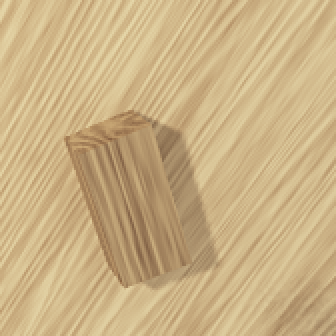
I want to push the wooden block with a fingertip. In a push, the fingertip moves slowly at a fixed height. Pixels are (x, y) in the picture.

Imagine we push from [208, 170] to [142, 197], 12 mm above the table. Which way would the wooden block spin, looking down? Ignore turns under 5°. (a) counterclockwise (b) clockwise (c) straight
c

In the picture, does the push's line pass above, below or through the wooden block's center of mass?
Through it

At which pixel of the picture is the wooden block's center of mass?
[127, 200]
